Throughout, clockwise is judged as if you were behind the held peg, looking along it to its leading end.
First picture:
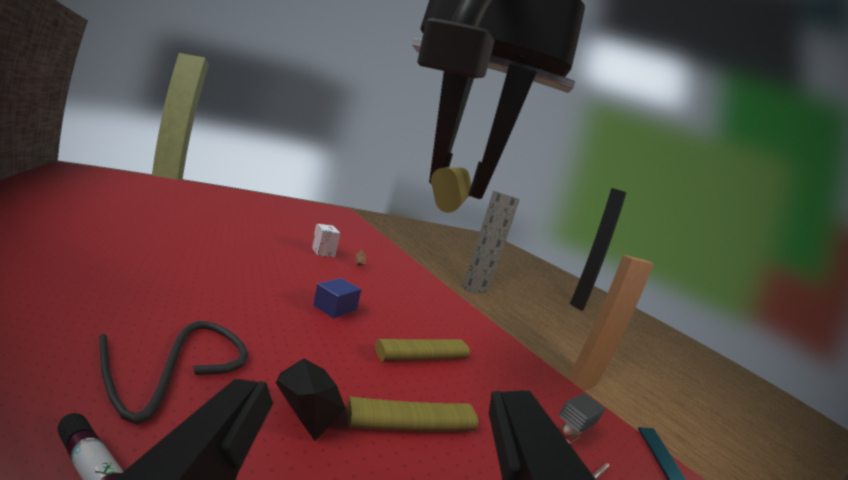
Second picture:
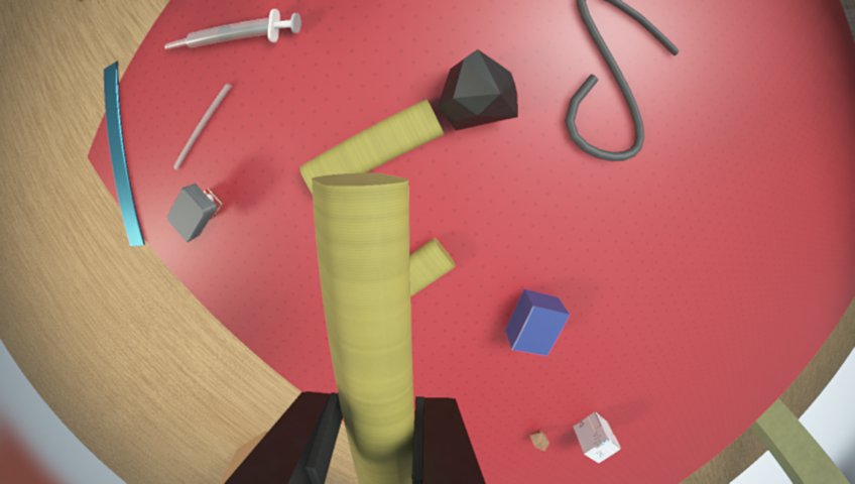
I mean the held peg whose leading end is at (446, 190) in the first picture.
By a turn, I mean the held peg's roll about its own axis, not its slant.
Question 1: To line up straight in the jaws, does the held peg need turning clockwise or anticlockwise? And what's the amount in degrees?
Anticlockwise, 28 degrees
